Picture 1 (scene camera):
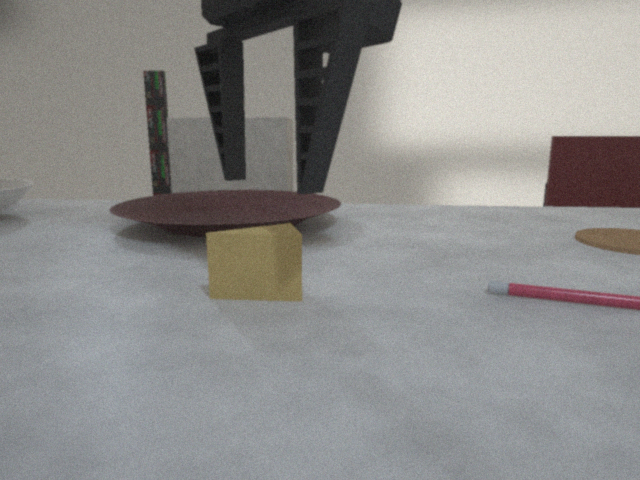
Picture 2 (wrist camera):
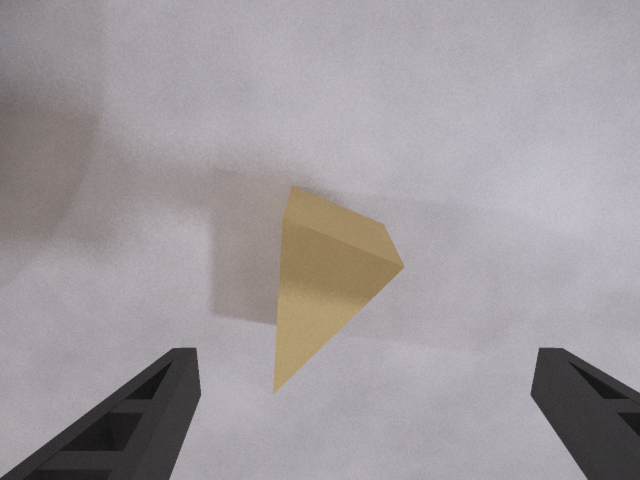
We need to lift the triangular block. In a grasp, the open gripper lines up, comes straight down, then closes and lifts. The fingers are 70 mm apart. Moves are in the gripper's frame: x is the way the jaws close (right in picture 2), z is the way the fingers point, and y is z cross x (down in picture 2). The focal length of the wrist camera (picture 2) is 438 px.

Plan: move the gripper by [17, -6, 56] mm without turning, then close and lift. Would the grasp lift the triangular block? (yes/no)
no
